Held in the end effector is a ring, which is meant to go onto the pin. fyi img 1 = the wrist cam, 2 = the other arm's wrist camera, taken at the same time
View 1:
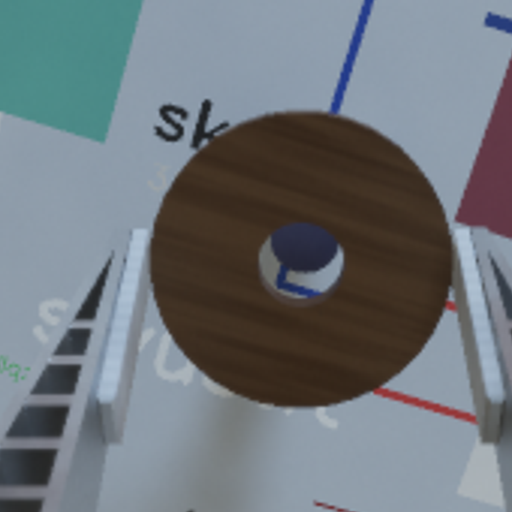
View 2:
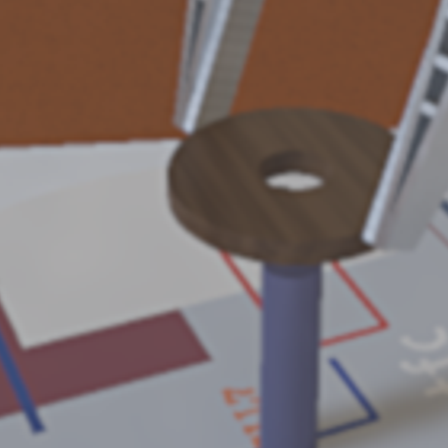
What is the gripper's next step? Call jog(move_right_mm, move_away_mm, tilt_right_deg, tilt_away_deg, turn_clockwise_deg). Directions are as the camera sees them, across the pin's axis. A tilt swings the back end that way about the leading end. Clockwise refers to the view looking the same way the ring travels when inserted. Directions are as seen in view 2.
jog(-0.2, 0.7, 0, 0, 0)
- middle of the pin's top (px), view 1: [305, 239]
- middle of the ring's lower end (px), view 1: [301, 257]
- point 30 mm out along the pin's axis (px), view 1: [306, 286]
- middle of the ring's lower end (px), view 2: [294, 193]
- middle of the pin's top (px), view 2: [292, 260]
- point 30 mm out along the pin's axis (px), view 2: [294, 111]
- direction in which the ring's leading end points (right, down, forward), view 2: [-0.01, 0.86, 0.51]
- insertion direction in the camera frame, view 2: [-0.01, 0.86, 0.51]
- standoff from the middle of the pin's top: 14.3 mm
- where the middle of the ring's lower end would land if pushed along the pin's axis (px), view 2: [293, 262]
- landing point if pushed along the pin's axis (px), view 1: [301, 237]
